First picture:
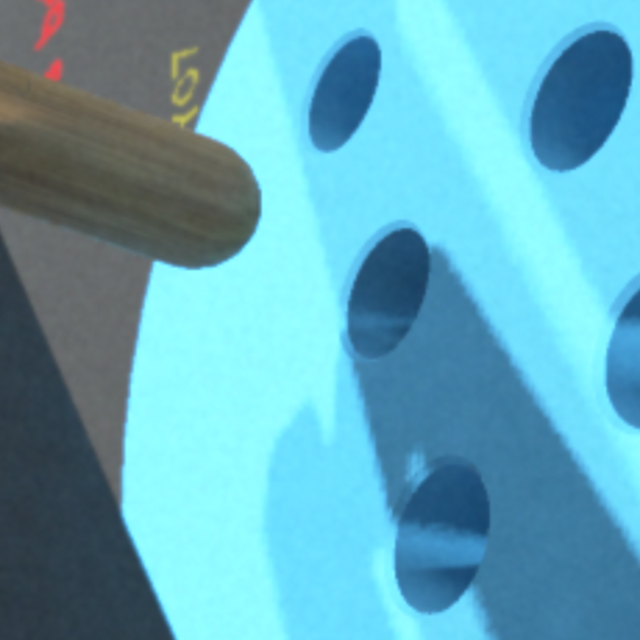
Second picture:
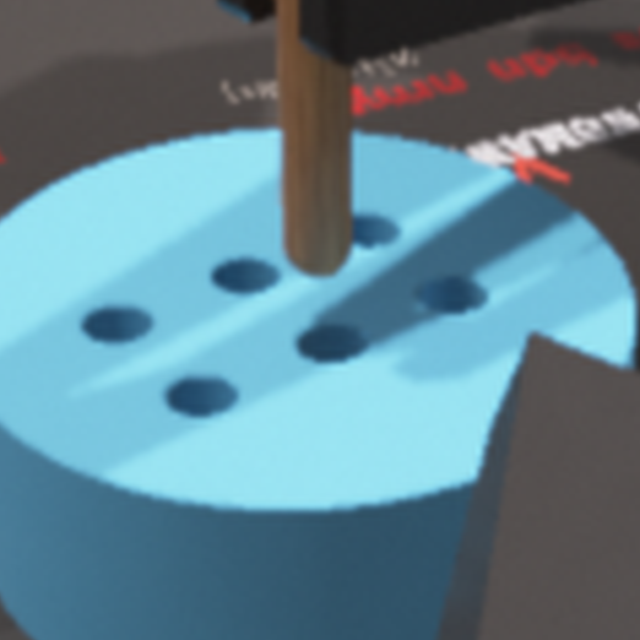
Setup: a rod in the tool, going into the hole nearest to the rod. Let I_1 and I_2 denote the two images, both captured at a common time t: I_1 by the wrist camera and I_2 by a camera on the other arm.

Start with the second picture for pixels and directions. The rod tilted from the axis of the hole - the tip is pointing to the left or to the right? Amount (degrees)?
left, 1°

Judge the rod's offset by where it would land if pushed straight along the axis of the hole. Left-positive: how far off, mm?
1.2 mm

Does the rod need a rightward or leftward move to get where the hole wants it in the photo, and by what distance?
Rightward, 1.2 mm

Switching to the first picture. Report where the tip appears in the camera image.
(249, 222)

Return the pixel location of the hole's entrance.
(382, 291)

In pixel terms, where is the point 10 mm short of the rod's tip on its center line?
(107, 172)

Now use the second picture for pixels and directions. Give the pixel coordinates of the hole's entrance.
(331, 341)

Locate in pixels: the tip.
(318, 273)

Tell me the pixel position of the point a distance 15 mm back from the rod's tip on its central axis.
(316, 157)

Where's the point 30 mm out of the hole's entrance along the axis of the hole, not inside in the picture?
(323, 113)

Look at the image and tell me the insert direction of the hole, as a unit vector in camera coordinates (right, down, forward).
[-0.05, 0.72, 0.69]

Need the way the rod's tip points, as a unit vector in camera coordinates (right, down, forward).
[-0.07, 0.73, 0.68]

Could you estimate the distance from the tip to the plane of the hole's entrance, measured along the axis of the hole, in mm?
9.6 mm

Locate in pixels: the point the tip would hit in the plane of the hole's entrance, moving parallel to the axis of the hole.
(321, 343)

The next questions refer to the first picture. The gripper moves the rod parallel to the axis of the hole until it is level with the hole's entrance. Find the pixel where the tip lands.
(383, 272)

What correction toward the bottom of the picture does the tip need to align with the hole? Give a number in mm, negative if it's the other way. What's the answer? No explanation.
1.1

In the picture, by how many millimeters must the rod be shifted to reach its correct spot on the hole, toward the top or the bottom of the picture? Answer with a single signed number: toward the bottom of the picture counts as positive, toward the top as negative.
+1.1 mm
